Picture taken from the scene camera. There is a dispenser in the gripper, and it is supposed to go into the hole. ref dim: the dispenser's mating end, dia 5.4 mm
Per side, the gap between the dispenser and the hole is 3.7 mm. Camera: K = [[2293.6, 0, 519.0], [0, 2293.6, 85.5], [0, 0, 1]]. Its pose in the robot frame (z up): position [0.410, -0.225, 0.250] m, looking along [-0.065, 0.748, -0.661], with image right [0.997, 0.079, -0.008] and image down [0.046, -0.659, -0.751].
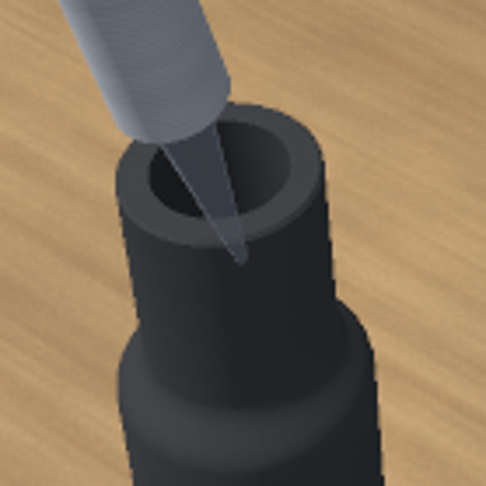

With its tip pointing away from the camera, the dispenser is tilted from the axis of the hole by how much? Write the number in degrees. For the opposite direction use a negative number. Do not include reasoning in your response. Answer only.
5.8

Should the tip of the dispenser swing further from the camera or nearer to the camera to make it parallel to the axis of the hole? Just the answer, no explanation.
Nearer

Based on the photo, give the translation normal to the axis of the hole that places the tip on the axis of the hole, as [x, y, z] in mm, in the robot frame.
[-4.0, 11.3, 0.0]

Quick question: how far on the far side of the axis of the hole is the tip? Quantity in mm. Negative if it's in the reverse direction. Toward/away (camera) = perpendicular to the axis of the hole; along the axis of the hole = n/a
-12.0

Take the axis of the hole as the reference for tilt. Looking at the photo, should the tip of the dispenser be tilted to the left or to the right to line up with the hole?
To the left.

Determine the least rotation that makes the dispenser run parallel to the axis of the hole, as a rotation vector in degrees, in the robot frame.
[-8, 9, 0]

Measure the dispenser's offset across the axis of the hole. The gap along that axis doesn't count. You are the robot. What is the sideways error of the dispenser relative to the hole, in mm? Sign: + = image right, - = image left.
+0.9 mm

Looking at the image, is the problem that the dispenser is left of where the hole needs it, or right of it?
It's right of it.

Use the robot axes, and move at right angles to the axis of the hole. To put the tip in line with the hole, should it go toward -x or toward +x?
-x

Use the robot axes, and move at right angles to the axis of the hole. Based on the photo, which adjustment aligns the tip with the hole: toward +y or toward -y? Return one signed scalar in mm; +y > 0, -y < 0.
11.3
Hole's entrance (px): (219, 168)
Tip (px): (242, 259)
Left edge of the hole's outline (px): (147, 178)
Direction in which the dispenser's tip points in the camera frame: [0.17, 0.65, 0.74]
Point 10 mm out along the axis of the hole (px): (208, 84)
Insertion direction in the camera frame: [0.01, 0.75, 0.66]

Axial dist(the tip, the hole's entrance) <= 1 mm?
Yes
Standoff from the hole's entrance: 0.3 mm
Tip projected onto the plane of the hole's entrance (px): (242, 261)
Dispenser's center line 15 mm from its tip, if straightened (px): (225, 130)
